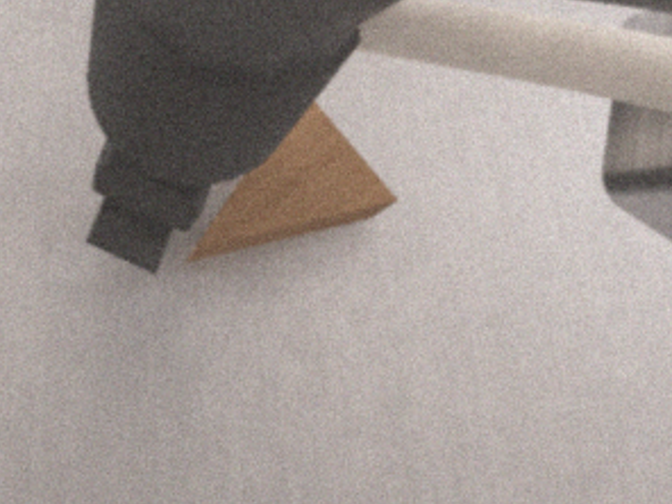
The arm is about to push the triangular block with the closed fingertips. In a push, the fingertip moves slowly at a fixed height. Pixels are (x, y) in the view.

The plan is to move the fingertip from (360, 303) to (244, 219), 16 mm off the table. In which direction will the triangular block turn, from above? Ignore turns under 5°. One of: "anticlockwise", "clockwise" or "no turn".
clockwise

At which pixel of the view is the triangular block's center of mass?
(290, 186)

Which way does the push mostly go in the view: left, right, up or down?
left
